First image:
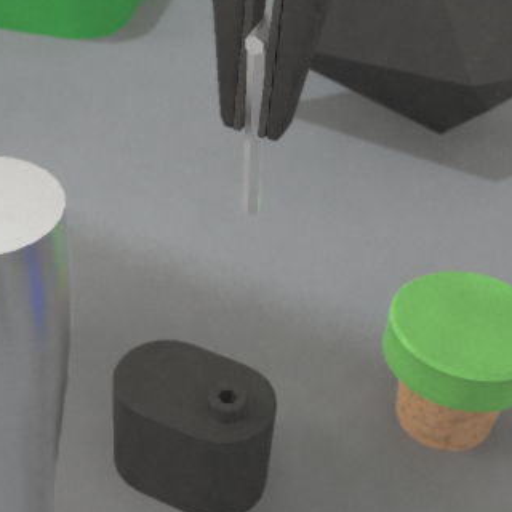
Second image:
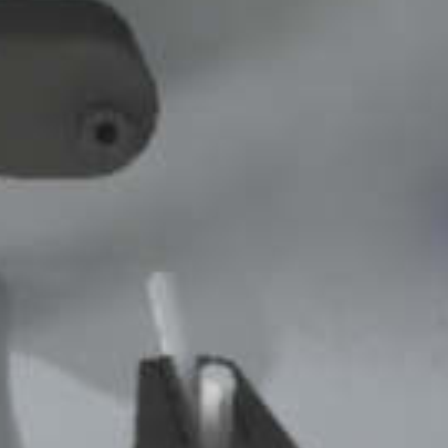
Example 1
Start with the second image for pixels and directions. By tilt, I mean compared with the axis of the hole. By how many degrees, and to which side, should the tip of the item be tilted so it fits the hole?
2° to the left
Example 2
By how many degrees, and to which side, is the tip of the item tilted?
2° to the right
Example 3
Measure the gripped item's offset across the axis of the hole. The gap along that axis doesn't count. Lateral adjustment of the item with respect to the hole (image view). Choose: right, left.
Left
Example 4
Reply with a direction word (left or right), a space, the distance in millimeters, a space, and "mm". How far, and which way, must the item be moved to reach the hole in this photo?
left 1.1 mm
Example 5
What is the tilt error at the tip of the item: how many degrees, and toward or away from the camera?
6° toward the camera
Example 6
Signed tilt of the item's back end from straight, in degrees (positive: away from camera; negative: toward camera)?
+6°
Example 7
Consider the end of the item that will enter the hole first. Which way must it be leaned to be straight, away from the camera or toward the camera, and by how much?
Away from the camera, 6°
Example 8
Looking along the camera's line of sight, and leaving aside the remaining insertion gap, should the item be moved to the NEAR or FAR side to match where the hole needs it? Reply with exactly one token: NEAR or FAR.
NEAR
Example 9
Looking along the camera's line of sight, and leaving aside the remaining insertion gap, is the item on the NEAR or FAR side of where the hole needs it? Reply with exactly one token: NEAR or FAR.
FAR
